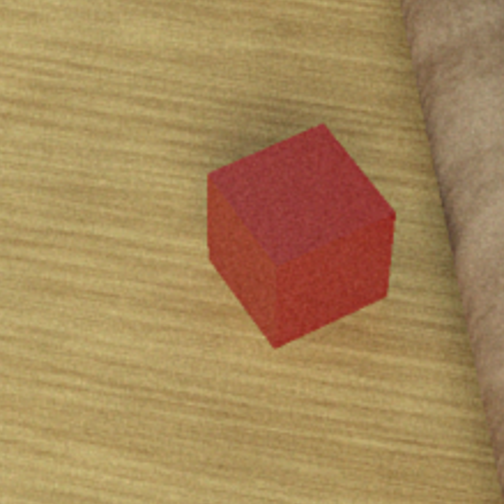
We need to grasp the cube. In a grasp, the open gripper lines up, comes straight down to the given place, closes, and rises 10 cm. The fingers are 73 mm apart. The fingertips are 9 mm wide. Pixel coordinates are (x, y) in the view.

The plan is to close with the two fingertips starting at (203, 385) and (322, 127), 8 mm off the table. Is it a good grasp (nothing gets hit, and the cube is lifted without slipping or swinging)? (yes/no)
yes
